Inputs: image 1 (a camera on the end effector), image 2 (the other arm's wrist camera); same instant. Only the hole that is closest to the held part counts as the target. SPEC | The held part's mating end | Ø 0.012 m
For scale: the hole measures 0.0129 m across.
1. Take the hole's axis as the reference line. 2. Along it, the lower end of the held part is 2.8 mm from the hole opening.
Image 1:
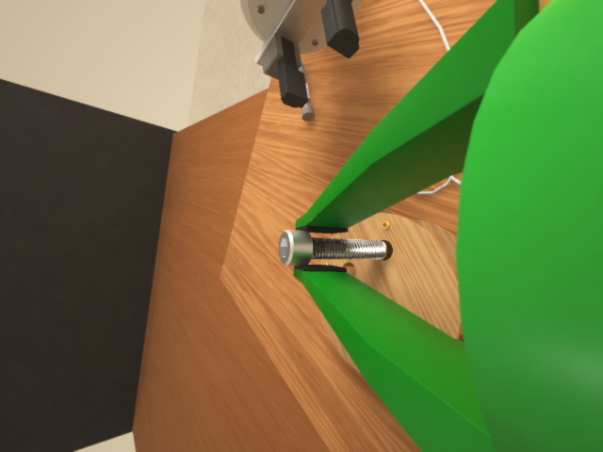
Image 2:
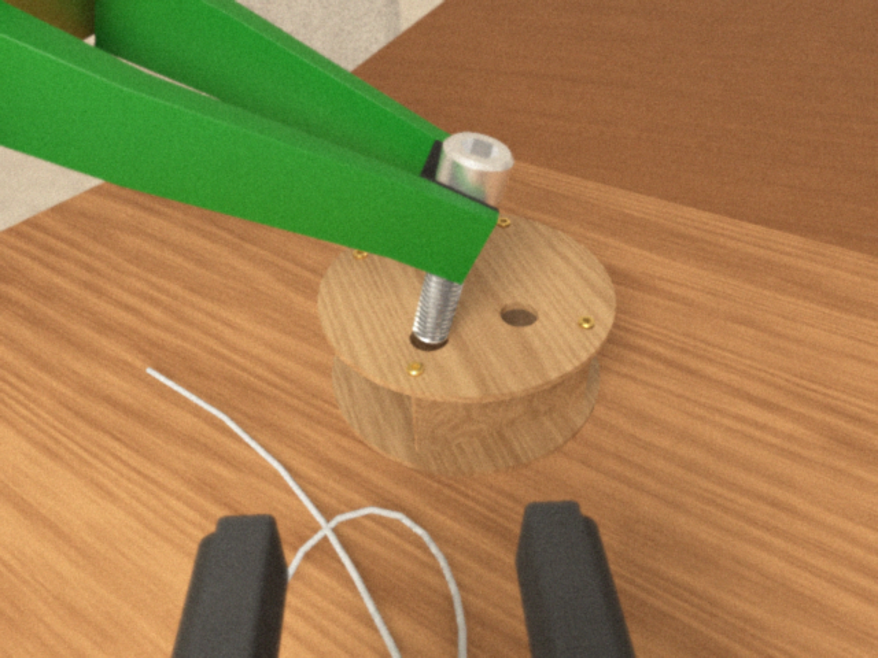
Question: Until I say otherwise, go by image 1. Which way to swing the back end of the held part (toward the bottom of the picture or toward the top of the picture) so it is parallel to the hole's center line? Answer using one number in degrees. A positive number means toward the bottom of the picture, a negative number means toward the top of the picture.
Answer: -1
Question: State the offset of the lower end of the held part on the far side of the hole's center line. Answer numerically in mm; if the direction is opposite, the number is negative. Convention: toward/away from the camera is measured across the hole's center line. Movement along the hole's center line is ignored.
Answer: +0.4
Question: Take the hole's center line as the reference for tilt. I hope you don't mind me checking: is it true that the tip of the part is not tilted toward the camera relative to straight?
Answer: No
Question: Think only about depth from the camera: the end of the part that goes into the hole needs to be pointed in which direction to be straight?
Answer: Away from the camera
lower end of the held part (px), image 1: (380, 250)
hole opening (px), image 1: (383, 250)
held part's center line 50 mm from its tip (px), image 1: (308, 248)
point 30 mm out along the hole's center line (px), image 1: (351, 248)
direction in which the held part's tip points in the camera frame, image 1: [0.90, 0.06, 0.44]
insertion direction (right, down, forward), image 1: [0.77, 0.09, 0.63]
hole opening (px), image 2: (429, 337)
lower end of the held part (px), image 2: (430, 331)
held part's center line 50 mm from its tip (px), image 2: (467, 196)
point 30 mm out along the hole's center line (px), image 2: (426, 261)
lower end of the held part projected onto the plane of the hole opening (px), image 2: (430, 337)
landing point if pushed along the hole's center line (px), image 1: (383, 250)
